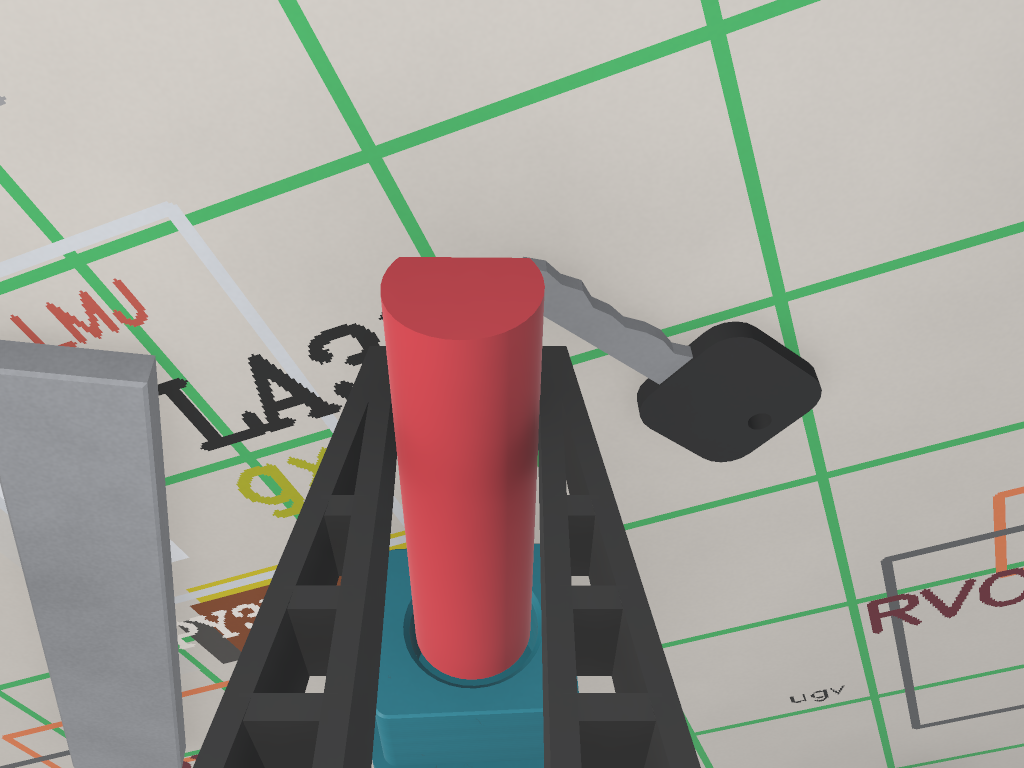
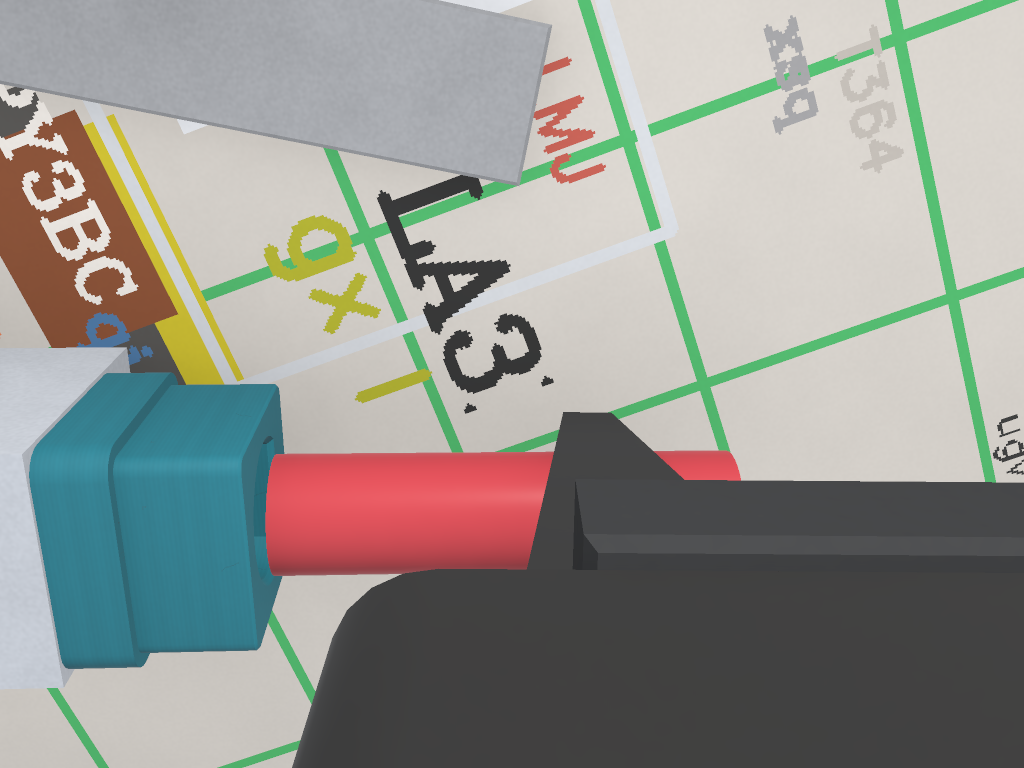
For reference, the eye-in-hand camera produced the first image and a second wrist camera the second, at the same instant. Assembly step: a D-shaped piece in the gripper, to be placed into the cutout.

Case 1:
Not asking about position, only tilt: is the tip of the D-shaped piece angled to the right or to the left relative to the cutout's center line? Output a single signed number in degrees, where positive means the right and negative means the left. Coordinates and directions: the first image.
-1
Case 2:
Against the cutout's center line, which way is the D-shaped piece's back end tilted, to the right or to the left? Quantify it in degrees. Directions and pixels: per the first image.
right, 1°
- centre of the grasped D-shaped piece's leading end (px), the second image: (276, 514)
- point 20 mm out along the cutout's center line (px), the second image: (397, 508)
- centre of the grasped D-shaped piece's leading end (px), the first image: (473, 627)
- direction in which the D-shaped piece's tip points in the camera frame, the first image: [-0.01, 0.72, 0.69]
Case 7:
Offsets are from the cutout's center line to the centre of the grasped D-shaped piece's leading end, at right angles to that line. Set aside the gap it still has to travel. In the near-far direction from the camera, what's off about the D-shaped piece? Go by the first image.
It's too near the camera.
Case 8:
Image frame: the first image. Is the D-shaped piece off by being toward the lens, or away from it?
Toward the lens, 1.6 mm.
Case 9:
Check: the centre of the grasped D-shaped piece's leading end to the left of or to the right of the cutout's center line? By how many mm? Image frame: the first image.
left, 0.1 mm
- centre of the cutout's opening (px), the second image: (269, 510)
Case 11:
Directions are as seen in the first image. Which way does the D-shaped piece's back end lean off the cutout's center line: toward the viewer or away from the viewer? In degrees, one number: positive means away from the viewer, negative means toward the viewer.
+1
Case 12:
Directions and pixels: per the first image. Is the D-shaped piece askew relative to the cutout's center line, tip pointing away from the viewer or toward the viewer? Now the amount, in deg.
toward, 1°
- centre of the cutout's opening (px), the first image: (473, 623)
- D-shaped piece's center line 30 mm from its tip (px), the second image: (469, 512)
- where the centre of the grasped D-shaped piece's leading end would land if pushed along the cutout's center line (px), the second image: (267, 514)
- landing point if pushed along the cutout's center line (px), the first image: (473, 631)
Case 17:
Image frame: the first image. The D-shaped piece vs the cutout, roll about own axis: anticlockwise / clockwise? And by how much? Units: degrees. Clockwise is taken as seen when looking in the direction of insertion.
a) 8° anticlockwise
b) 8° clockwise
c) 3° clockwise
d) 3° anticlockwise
c
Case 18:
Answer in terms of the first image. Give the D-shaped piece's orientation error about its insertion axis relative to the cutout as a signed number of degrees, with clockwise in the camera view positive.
3°
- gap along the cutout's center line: 1.4 mm
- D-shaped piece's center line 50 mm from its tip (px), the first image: (466, 414)
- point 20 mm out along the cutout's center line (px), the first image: (469, 552)
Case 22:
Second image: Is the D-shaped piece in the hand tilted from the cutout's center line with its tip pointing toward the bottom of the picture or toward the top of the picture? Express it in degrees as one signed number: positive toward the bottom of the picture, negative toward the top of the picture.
0
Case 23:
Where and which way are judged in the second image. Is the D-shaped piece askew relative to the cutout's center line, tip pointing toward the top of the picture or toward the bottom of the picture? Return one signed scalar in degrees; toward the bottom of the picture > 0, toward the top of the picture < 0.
0
